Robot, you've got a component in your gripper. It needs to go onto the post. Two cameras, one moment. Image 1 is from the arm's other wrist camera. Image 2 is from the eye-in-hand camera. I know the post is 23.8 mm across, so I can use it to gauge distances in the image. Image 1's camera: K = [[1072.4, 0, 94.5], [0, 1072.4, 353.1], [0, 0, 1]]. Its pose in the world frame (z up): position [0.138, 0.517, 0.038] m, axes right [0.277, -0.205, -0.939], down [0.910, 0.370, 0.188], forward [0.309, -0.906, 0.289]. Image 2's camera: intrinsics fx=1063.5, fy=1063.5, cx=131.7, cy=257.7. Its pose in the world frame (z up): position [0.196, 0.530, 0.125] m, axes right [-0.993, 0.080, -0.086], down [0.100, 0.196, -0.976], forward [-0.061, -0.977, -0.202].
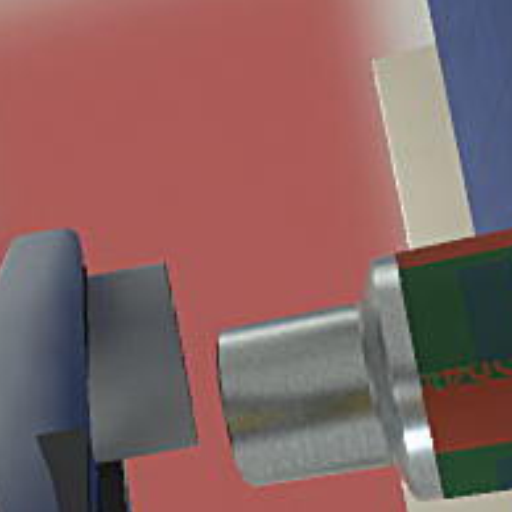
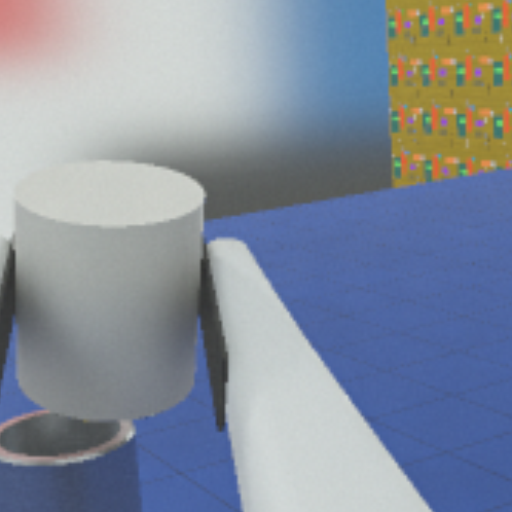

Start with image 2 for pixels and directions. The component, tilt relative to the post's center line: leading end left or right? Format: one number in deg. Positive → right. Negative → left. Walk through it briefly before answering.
Leading end at (106, 375)
30 mm back along its center line: (109, 199)
If it were straight, that would be at (88, 189)
The difference has a component of 18.3 px right
At about 6.61 px/mm, that's 18.3 / 6.61 = 2.8 mm
Its tail end leans asin(2.8 / 30) = 5° that way, so its leading end points left
Answer: -5
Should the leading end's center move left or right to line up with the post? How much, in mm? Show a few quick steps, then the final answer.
Leading end at (106, 375), post at (59, 432)
Gap along the axis ≈ 6.9 mm
Pushed straight on, it lands at (110, 416)
Its miss has a component of 52.4 px right
Scale that way ≈ 6.31 px/mm
Offset = 52.4 / 6.31 = 8.3 mm
Answer: Left, 8.3 mm
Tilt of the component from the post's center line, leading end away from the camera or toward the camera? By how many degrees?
Away, 12 degrees
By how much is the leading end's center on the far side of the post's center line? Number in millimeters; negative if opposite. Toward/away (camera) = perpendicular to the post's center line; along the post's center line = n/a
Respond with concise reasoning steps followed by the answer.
Image 2: leading end at (106, 375), post at (59, 432)
Image 1: leading end at (181, 353), post at (236, 407)
Let g be the gap along the axis, d the offset away from image 2's camera, and s the offset to the right in image 2
s ≈ 8.3 mm
In image 2 it looks 8.0 mm out along the axis: 0.94 g + 0.35 d - 0.01 s = 8.0
In image 1 it looks 6.6 mm out along the axis: 0.98 g - 0.16 d + 0.07 s = 6.6
Solving: g = 6.9 mm, d = 4.6 mm
Answer: 4.6
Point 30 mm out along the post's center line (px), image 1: (48, 441)
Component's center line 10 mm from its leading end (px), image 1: (116, 365)
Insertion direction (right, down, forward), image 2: [0.09, 0.98, 0.20]
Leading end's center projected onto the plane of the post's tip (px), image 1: (226, 345)
